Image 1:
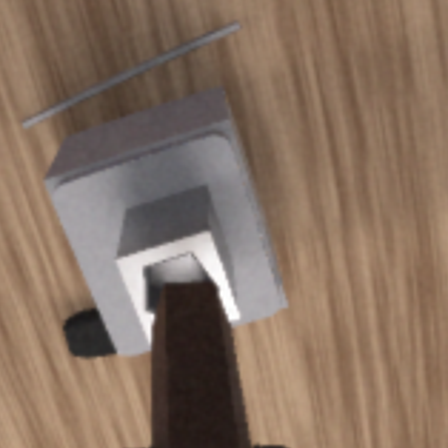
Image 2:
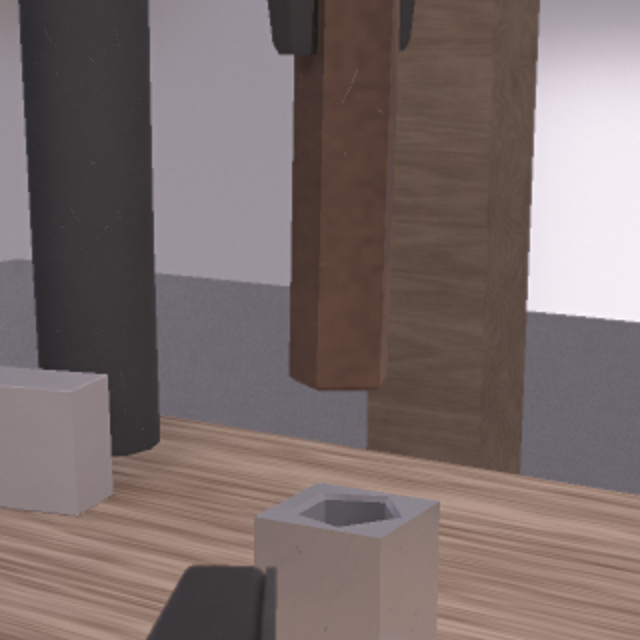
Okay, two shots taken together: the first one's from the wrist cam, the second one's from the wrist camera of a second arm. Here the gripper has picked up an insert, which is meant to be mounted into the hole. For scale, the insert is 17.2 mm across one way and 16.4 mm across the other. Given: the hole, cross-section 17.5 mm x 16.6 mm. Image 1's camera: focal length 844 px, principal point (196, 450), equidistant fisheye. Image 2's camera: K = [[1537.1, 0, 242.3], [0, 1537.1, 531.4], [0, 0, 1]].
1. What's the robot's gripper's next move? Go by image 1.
Tilt the insert's rear end 2 degrees left, pivoting on its tip. Twist it 17 degrees counterclockwise, as seen from its rear end. Move the insert 2.8 mm left and 4.8 mm away from the camera. Then guide it straight in.
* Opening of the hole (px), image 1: (178, 289)
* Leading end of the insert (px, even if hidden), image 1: (190, 311)
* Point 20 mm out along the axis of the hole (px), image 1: (177, 328)
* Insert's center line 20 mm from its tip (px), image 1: (194, 357)
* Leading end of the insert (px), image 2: (340, 382)
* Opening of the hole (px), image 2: (347, 508)
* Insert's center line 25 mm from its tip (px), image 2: (344, 235)
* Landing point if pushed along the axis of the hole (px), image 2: (340, 499)
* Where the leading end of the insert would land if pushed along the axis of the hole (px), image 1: (190, 270)

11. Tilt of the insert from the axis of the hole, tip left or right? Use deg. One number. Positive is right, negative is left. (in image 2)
-1
